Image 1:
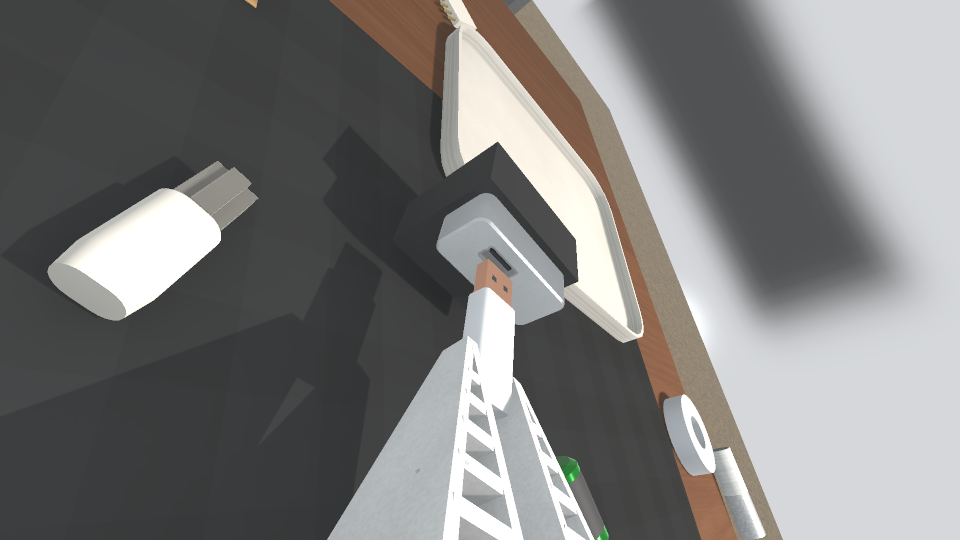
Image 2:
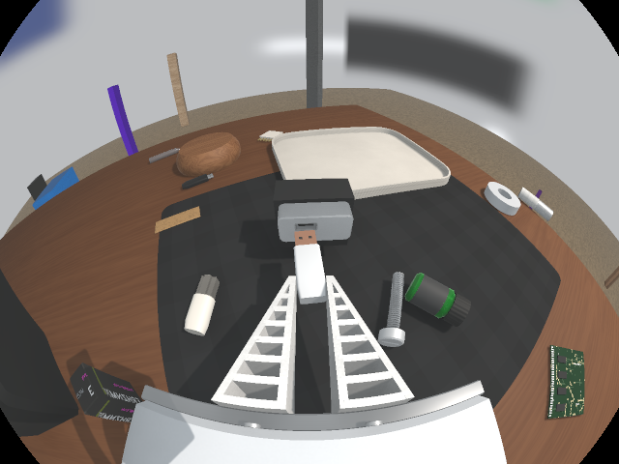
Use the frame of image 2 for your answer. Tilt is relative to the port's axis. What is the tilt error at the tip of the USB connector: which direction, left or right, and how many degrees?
Left, 3.1°

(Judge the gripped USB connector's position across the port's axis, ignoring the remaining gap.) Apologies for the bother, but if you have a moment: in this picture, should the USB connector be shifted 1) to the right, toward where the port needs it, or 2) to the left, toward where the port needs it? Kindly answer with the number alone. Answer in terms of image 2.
1
